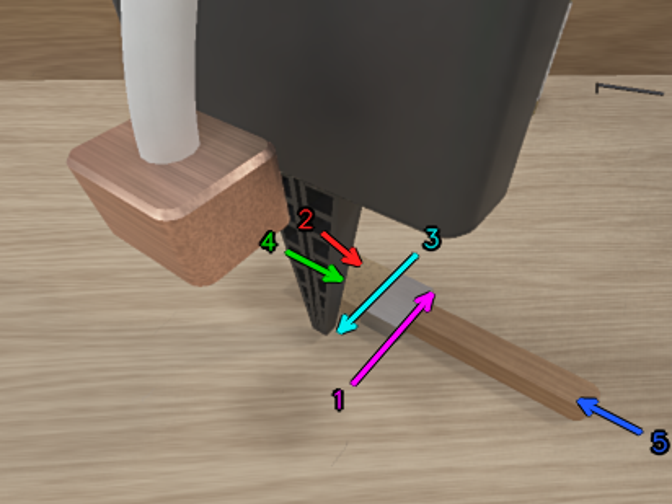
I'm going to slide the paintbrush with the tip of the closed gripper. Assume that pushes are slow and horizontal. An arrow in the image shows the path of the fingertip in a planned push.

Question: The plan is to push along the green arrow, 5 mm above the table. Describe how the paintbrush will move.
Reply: It slides along with almost no turn.
